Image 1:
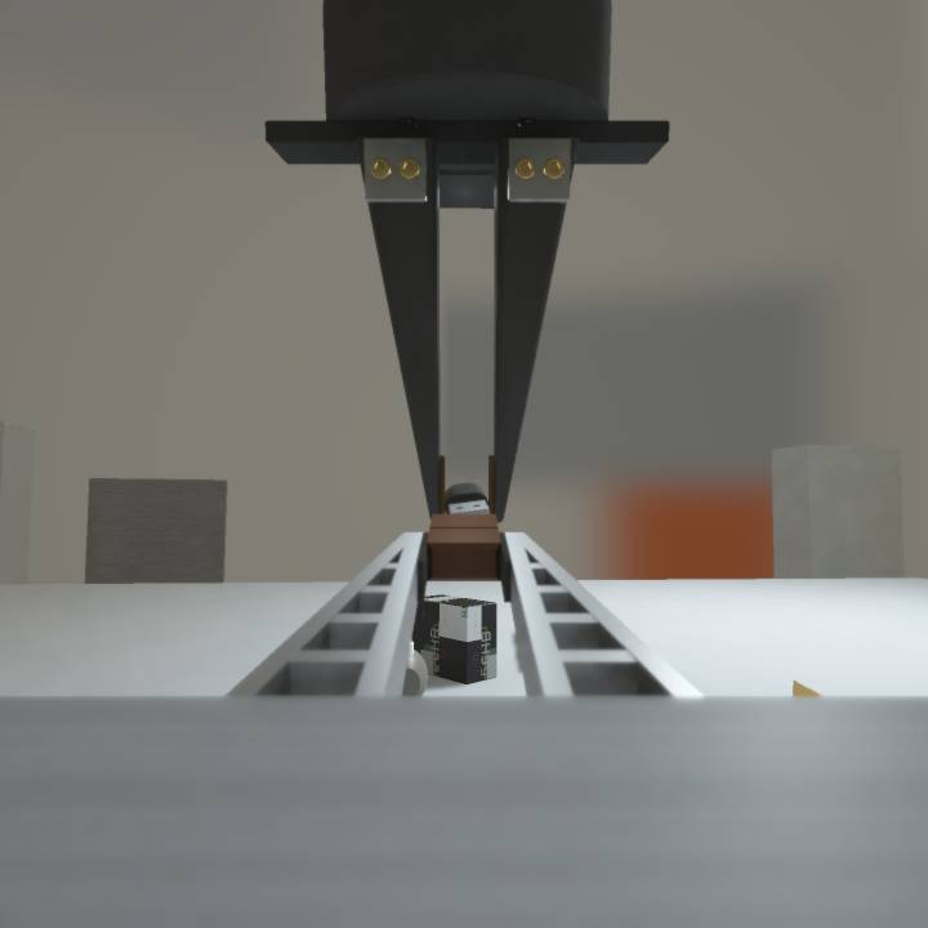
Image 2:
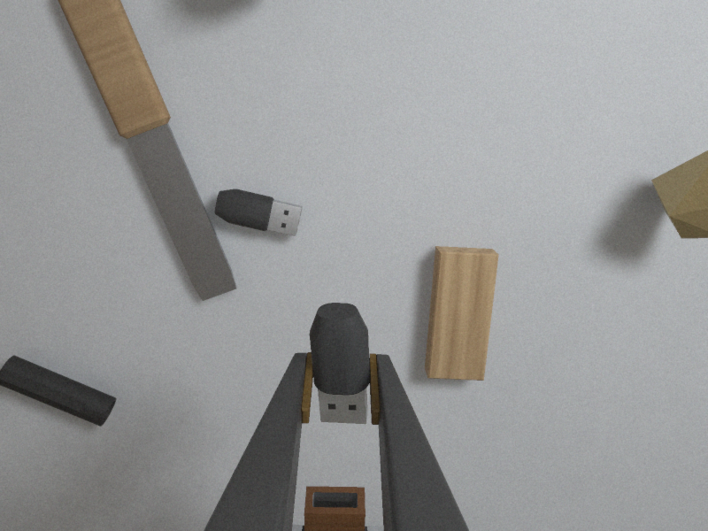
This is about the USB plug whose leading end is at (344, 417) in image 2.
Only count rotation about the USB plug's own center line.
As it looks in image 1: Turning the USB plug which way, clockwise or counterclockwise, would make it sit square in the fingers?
clockwise
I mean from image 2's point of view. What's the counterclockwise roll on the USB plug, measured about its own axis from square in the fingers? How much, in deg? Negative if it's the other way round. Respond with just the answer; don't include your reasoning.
-7
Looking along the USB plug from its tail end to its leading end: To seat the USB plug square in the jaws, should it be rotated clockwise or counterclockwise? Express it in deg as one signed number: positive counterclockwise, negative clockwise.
7
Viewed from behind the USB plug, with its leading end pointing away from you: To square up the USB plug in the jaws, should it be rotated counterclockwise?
yes
